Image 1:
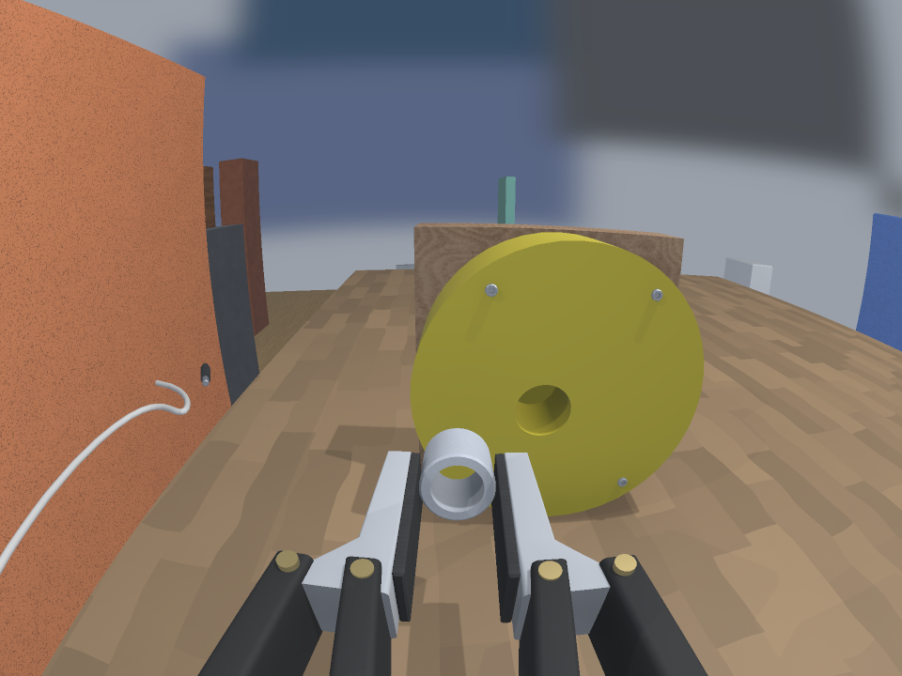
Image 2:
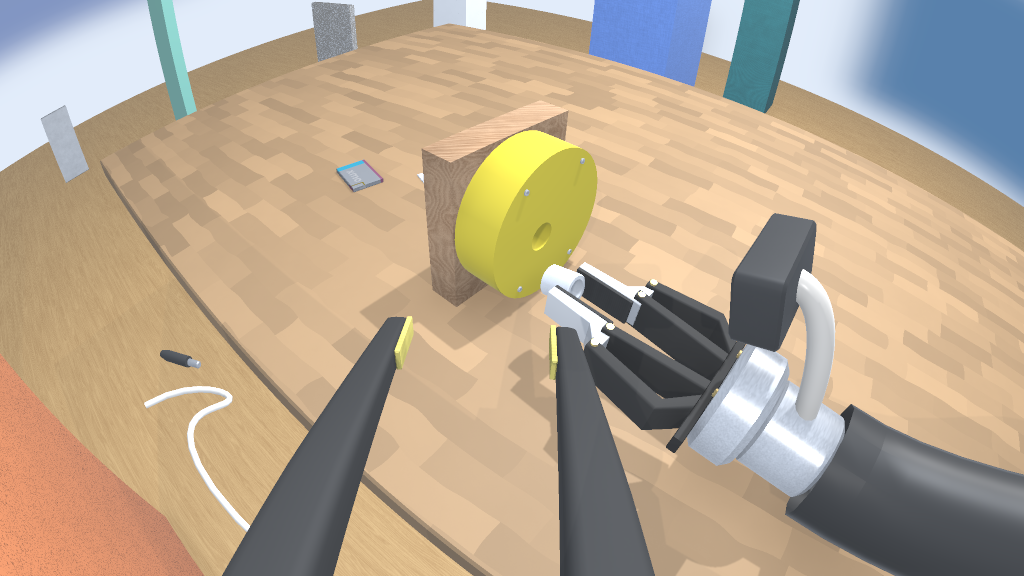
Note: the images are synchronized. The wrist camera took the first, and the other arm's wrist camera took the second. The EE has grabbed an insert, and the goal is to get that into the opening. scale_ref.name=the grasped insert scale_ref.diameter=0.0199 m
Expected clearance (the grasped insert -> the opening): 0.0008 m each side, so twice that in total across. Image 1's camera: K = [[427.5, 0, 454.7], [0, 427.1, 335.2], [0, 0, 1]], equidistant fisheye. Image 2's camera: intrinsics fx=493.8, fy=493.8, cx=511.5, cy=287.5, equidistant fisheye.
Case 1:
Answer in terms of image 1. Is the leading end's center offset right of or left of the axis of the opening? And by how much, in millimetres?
30.9 mm left
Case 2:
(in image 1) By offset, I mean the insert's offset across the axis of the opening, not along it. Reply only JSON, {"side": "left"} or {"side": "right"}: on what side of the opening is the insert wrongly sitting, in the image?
{"side": "left"}
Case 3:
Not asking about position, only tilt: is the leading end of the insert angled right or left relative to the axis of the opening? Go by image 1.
Left
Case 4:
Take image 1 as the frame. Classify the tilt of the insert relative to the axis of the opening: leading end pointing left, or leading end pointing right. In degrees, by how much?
2.8° left
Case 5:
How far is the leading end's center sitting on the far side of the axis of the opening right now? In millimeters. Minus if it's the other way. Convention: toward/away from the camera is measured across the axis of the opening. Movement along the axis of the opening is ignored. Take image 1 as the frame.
-7.7
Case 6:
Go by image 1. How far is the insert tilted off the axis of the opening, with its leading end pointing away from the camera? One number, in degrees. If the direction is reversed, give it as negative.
10.5
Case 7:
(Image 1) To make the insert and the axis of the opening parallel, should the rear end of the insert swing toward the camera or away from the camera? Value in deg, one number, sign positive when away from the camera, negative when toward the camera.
10.5
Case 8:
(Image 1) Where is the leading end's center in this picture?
(457, 459)
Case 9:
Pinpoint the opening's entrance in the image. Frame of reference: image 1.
(543, 411)
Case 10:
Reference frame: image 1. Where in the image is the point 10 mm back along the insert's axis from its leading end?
(457, 473)
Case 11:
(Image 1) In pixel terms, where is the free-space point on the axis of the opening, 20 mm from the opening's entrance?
(553, 439)
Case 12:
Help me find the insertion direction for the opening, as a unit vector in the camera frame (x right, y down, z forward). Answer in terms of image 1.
[0.01, -0.31, 0.95]
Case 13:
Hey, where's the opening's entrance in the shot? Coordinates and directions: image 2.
(541, 236)
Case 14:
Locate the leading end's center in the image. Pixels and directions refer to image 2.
(550, 279)
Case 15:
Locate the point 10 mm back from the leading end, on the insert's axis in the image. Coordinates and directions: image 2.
(563, 284)
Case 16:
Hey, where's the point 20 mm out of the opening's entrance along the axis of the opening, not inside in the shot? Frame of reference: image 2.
(564, 249)
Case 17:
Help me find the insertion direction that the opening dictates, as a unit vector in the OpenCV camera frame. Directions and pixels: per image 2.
[-0.75, -0.48, 0.46]
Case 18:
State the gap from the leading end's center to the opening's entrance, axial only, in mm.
32.7
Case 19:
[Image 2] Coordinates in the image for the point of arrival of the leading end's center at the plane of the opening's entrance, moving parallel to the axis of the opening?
(511, 256)
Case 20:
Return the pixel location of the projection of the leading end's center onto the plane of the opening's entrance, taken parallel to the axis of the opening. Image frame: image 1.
(457, 408)
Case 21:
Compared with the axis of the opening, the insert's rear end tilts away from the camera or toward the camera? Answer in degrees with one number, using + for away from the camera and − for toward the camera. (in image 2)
-7.3
